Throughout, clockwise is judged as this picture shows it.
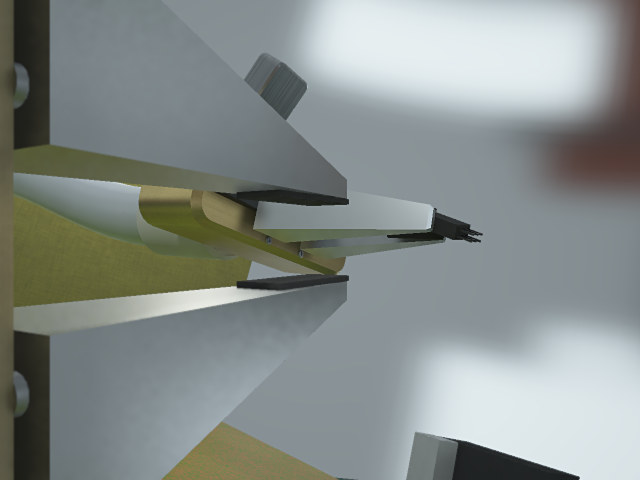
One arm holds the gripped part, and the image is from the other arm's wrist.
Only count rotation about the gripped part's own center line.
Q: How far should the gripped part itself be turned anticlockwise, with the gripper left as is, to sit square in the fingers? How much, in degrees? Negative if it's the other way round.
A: -21.1
